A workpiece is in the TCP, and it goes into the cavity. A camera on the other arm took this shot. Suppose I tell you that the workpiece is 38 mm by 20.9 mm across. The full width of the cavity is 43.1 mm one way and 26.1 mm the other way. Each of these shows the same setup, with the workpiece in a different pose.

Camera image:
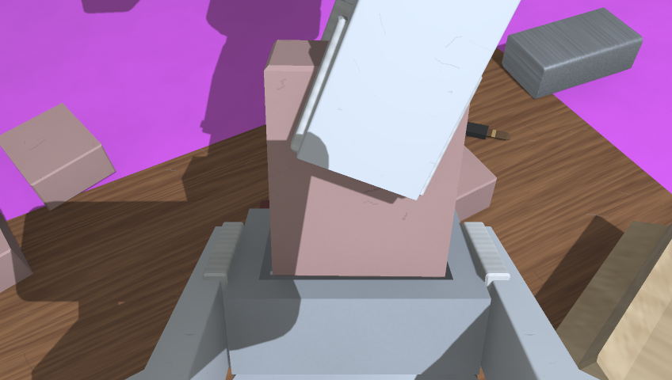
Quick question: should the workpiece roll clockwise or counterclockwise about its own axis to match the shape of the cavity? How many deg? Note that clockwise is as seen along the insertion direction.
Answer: clockwise, 1°
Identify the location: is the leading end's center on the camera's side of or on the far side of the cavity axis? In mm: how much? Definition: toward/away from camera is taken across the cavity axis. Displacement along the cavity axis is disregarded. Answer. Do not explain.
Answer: camera's side, 2.9 mm
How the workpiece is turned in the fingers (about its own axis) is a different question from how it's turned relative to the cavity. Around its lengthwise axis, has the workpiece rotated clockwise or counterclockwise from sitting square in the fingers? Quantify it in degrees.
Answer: 0°
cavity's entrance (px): (354, 247)
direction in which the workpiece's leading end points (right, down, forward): [-0.02, 0.88, 0.48]
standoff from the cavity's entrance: 0.8 mm

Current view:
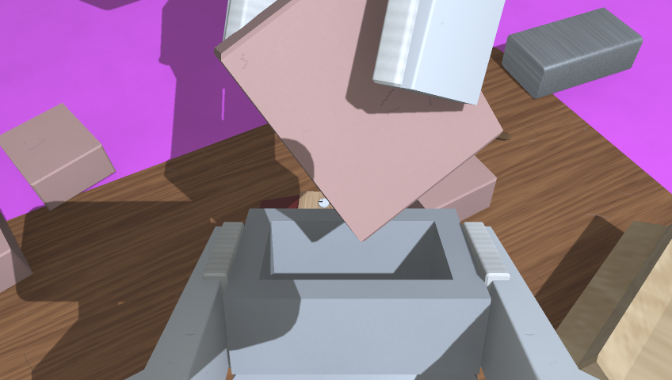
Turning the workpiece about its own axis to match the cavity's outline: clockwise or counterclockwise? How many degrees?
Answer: clockwise, 18°
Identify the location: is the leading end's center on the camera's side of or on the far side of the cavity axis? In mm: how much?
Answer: far side, 1.4 mm
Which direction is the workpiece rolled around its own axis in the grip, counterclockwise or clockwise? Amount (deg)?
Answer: clockwise, 26°
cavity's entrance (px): (354, 247)
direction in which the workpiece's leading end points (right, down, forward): [0.55, 0.73, 0.39]
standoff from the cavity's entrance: 19.4 mm

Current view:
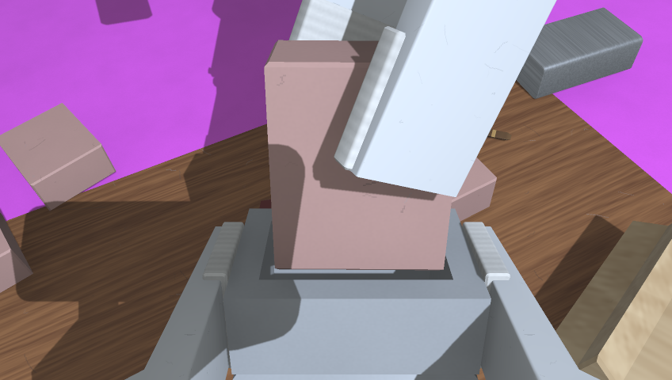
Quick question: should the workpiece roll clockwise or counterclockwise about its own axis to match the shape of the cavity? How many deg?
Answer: 0°
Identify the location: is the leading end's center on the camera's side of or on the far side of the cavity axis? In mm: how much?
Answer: far side, 0.1 mm
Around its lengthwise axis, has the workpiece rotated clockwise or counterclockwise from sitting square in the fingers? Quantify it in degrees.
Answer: clockwise, 24°
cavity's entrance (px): (354, 247)
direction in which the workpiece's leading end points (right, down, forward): [-0.01, 0.89, 0.45]
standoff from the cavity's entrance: 0.3 mm
